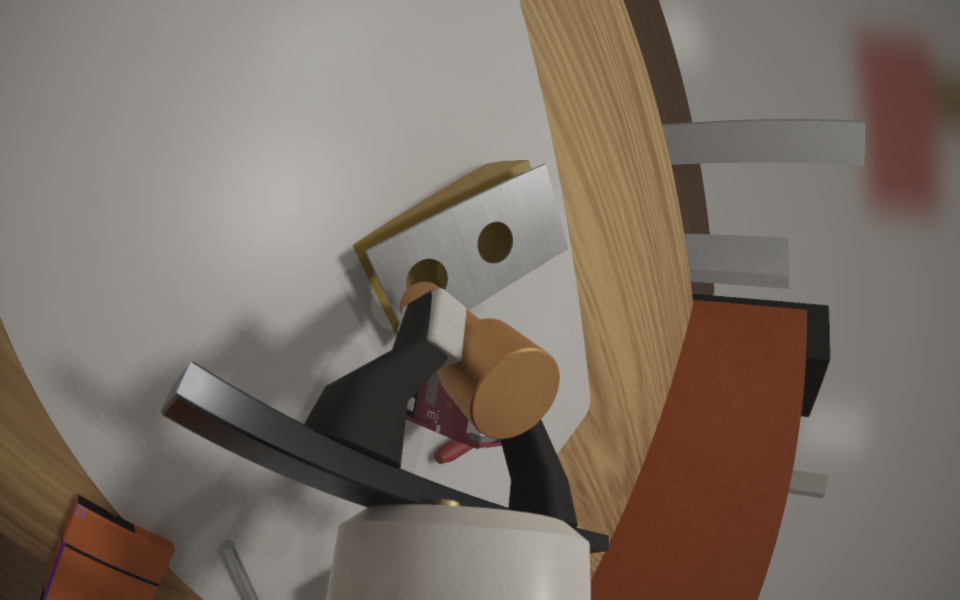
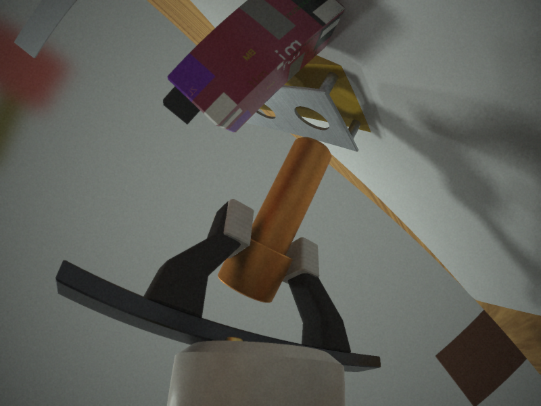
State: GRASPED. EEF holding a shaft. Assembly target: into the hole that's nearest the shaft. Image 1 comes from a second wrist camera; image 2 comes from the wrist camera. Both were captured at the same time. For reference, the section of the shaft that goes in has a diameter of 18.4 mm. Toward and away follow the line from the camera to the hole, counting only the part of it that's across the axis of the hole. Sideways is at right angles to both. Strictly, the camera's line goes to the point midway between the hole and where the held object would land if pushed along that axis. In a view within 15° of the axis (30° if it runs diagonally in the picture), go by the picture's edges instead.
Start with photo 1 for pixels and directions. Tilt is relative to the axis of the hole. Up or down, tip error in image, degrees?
Up 4°

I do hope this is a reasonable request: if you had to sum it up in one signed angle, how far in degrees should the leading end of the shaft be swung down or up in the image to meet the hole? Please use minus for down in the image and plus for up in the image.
-4°

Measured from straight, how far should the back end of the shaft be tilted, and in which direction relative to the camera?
2°, away from the camera

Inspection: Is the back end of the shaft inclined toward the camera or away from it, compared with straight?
The back end is inclined 2° toward the camera.

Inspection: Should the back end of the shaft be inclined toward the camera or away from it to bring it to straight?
The back end should be inclined 2° away from the camera.

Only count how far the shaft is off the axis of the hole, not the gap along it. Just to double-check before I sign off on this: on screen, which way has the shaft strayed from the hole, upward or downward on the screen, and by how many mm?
Downward, 9 mm

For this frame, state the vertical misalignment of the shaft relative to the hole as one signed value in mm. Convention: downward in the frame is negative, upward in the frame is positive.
-9 mm

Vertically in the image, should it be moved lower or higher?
Higher

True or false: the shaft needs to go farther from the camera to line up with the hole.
True
